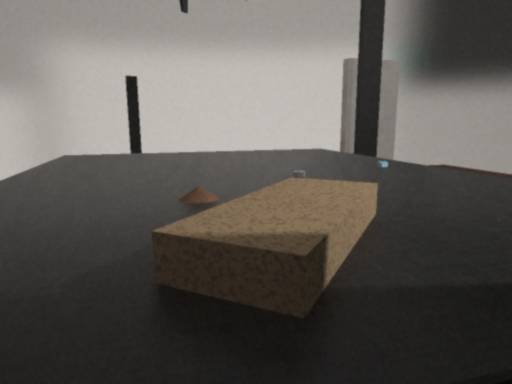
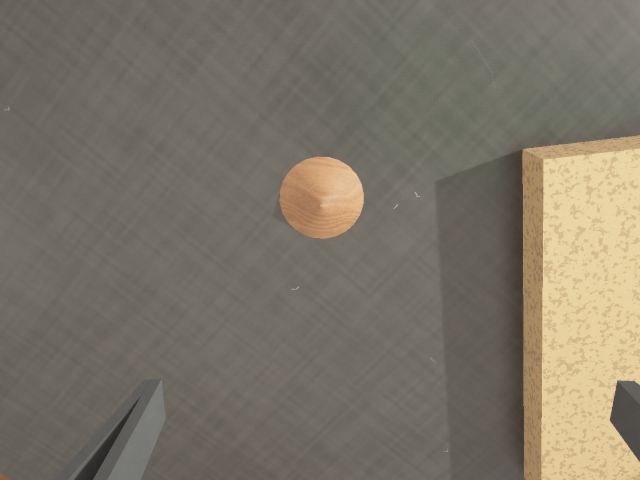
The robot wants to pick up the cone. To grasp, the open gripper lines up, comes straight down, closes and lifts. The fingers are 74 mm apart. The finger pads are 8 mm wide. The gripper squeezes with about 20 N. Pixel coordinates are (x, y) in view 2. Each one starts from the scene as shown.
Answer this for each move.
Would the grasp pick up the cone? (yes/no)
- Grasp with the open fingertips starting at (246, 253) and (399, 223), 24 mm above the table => no
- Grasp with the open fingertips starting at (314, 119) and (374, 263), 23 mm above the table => no
